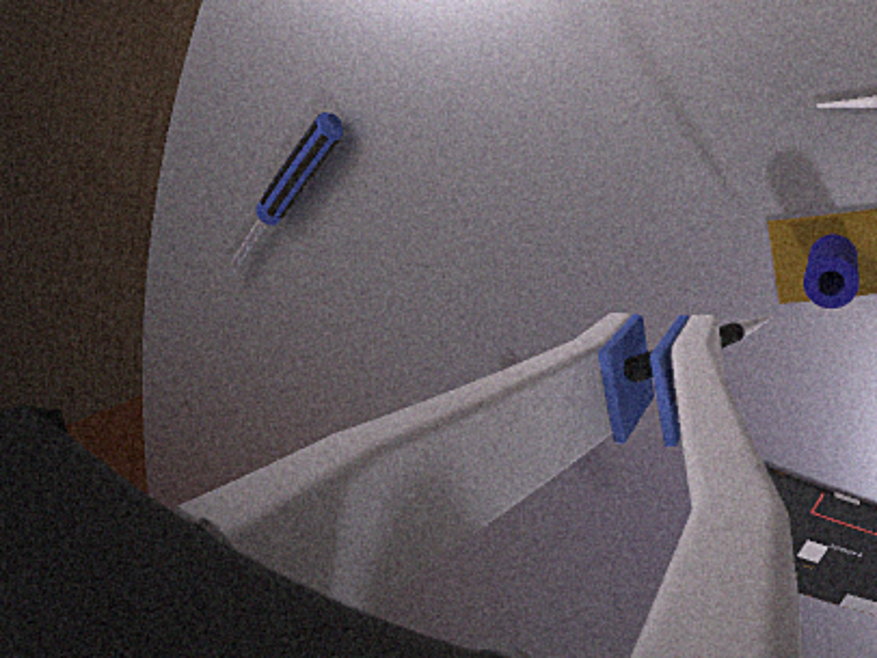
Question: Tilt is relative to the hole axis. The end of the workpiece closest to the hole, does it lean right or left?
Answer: It leans right.
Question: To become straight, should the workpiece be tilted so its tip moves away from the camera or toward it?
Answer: It should be tilted so its tip moves toward the camera.
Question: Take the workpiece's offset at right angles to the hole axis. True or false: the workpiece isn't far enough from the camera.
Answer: False
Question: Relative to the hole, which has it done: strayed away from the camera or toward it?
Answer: away
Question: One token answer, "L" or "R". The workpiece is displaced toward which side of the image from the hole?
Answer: L
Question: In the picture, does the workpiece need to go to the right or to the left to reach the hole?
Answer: It needs to go to the right.
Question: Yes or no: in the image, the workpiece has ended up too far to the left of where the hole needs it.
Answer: Yes
